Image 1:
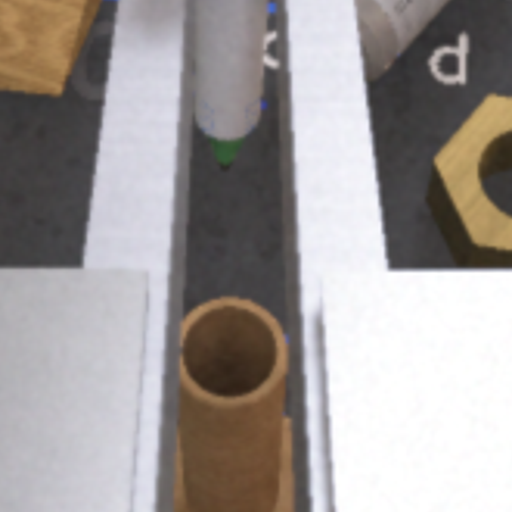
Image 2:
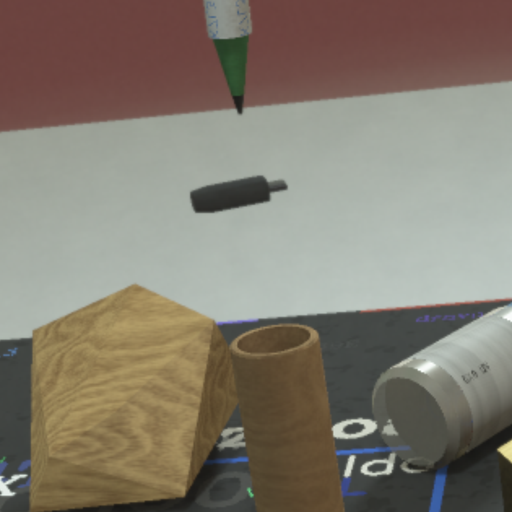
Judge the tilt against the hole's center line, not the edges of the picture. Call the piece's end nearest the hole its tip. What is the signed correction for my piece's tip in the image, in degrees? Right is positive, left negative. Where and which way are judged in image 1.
1.7°

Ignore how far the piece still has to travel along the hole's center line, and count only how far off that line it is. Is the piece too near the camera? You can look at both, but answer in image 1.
No

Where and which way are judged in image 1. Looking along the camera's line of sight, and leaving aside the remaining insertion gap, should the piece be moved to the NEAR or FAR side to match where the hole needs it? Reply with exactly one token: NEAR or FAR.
NEAR

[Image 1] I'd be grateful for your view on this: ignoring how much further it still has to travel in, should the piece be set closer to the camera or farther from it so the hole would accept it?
closer
